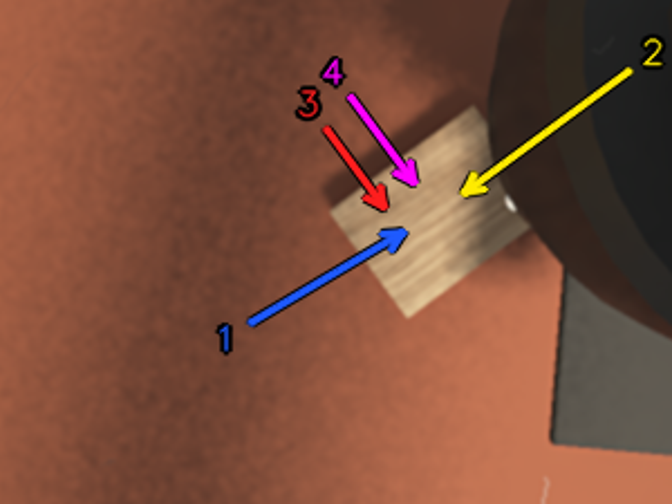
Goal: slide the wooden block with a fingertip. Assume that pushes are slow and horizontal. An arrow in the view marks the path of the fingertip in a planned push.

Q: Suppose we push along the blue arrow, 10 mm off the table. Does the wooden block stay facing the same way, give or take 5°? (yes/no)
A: yes
